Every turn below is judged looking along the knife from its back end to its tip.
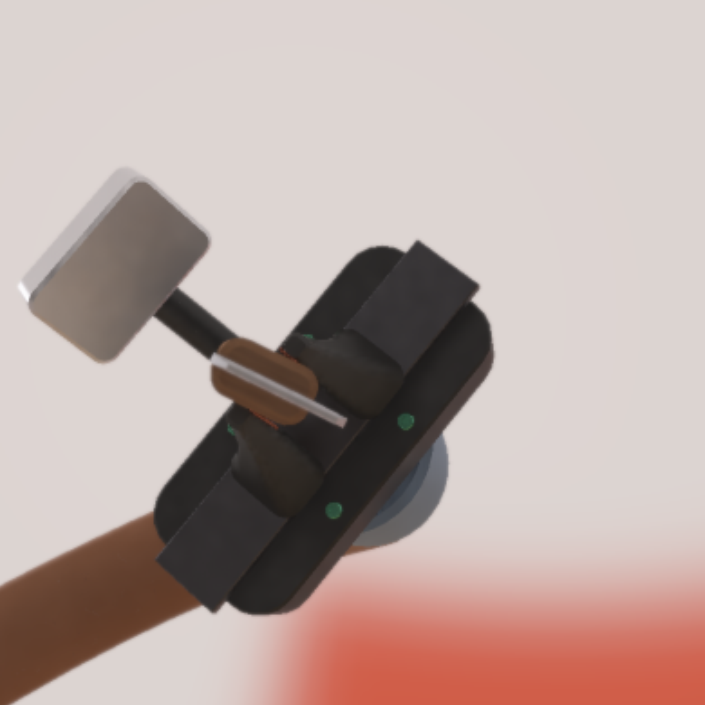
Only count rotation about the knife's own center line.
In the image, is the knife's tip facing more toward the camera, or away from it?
Toward

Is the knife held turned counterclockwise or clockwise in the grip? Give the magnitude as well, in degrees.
13° clockwise
